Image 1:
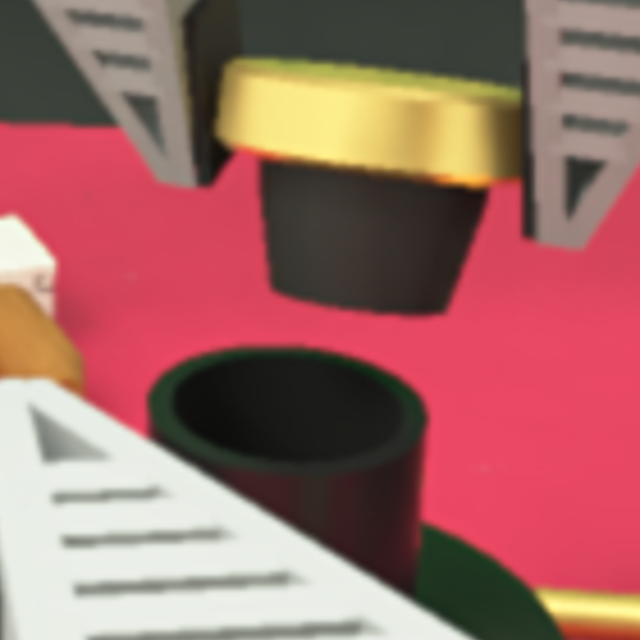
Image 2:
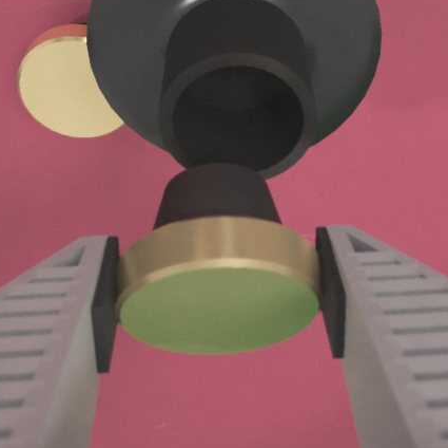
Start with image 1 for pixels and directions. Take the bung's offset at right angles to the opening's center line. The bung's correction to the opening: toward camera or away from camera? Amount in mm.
Toward camera, 8.1 mm.
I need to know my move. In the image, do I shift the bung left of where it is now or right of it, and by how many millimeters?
Left of it, 7.5 mm
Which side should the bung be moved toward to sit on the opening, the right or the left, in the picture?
left
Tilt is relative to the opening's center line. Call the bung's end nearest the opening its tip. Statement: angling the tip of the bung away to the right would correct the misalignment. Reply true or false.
true
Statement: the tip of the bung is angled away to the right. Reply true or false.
false
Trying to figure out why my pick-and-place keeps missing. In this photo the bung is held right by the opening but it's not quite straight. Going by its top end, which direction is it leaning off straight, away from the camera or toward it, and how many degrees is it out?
Away from the camera, 16°
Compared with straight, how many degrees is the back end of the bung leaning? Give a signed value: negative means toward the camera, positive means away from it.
+16°
